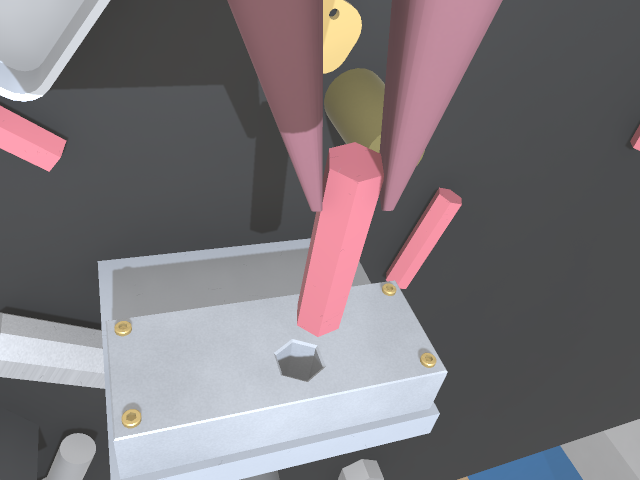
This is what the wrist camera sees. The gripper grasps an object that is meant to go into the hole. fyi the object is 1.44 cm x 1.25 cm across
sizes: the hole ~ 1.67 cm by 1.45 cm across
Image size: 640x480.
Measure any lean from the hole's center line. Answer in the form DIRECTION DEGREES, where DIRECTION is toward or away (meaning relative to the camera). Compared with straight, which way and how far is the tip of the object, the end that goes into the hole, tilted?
away 5
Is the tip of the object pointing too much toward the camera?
No
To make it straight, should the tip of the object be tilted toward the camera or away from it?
The tip should be tilted 5° toward the camera.
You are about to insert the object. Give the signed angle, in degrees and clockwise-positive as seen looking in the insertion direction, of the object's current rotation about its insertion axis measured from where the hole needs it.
+17°
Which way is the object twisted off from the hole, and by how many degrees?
Clockwise, 17°
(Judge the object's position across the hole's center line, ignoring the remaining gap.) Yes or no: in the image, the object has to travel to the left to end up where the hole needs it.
Yes
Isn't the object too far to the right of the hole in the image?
Yes
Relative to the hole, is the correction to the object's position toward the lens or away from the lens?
Away from the lens
